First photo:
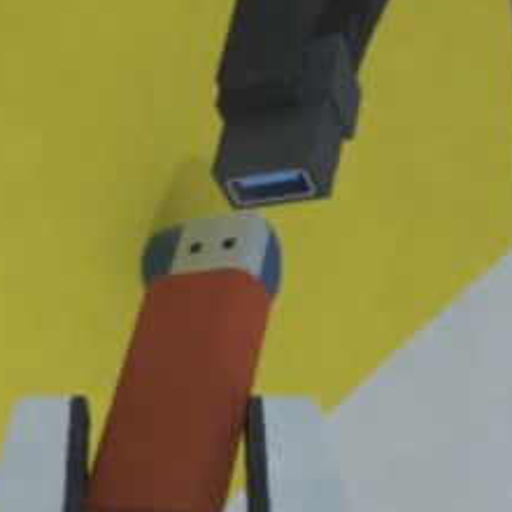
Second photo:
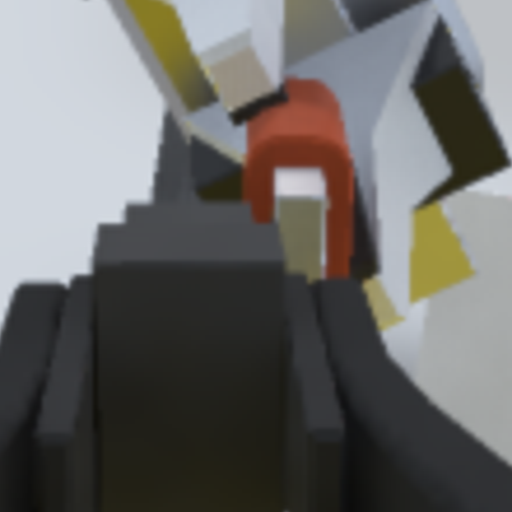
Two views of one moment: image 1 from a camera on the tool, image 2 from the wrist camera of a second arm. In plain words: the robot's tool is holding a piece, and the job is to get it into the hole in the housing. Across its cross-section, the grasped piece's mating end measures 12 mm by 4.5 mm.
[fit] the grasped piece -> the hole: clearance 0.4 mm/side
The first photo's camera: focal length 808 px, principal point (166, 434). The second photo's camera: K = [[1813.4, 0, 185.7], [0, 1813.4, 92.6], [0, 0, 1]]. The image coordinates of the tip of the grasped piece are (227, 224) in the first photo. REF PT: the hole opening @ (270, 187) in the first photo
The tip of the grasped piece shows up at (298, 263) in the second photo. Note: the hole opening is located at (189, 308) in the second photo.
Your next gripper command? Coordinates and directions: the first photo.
Swing the piece's tail end 2° away from the camera, pivoting on its leading end. Roll it 2° clockwise, as seen from its tail end. Shift the piece 5.1 mm right and 8.0 mm away from the camera. Then push it straight in.
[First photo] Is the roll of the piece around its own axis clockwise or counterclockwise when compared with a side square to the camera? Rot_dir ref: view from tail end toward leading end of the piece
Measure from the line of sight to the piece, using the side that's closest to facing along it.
Counterclockwise
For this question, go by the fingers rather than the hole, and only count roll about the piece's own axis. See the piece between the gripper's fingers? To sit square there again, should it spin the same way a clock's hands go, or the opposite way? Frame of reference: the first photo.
It should spin the same way as a clock's hands, by 29°.
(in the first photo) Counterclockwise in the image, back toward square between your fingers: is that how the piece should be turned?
No
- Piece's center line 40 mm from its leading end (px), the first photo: (159, 475)
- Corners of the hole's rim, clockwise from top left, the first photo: (227, 182), (302, 170), (313, 192), (240, 203)
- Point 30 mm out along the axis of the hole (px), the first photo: (234, 350)
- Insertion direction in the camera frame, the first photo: [0.22, -0.91, 0.35]
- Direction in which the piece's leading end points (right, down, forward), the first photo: [0.24, -0.89, 0.39]
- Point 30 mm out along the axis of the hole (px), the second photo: (187, 218)
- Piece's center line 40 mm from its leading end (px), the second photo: (293, 166)
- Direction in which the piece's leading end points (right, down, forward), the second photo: [-0.05, 0.17, -0.98]
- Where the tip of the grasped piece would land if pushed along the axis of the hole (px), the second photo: (310, 311)
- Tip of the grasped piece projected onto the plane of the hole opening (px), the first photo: (245, 146)
